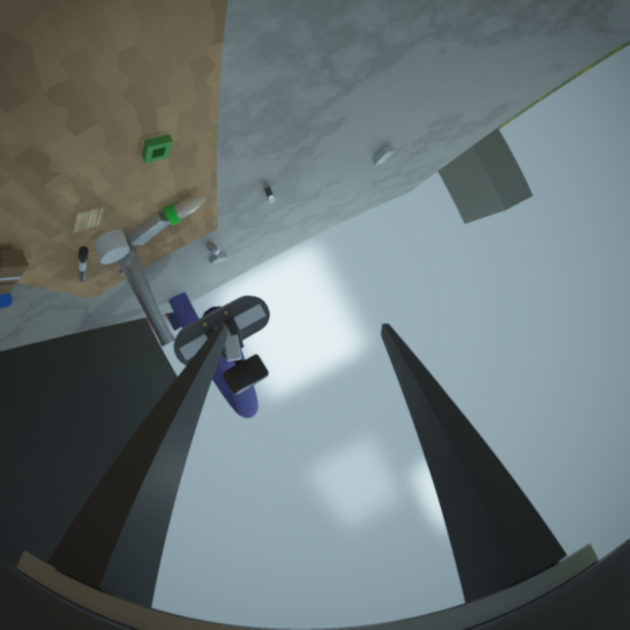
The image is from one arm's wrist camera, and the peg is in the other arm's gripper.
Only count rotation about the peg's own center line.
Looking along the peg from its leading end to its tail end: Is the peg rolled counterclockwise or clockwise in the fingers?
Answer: clockwise
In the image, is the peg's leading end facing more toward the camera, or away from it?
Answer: toward
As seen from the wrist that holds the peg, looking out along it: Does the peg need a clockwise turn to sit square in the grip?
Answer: yes
